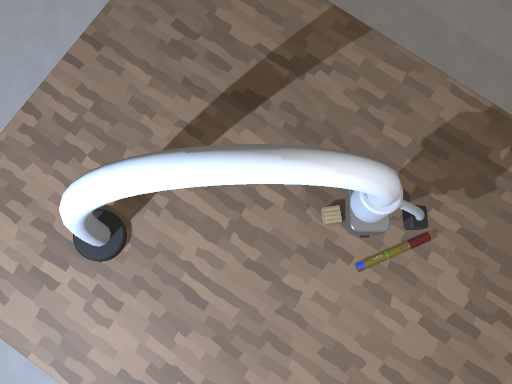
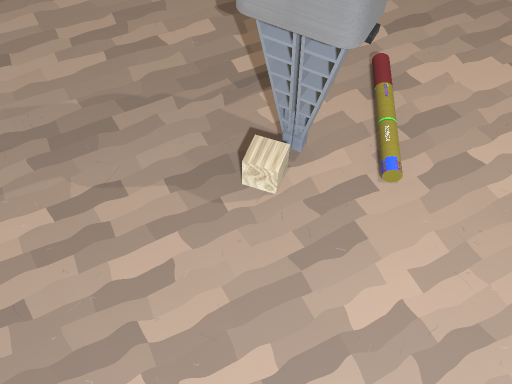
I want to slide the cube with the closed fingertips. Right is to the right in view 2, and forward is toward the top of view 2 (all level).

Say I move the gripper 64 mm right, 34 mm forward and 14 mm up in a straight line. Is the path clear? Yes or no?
Yes
